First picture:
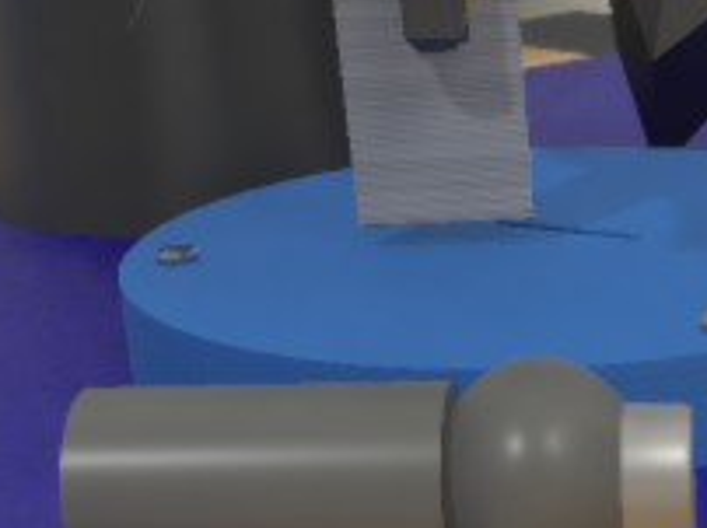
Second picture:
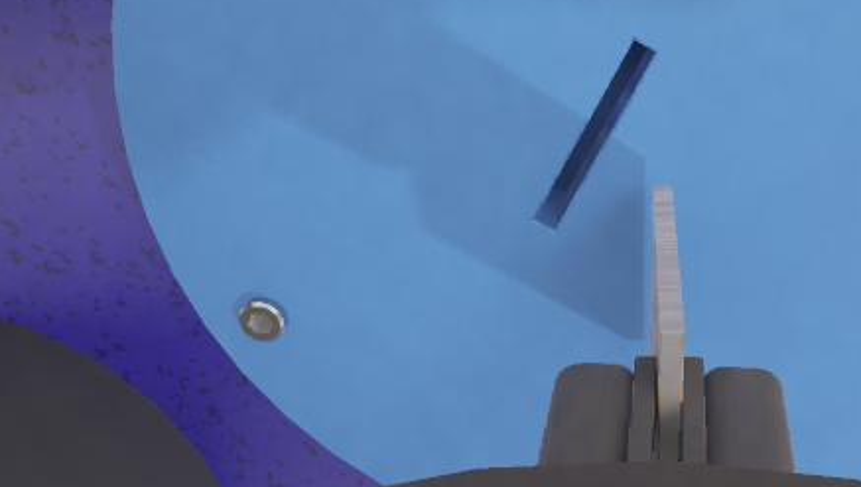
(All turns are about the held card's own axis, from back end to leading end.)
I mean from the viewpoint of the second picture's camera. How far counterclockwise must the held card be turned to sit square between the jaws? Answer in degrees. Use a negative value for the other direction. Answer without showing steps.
0
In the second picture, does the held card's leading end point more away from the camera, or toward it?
away
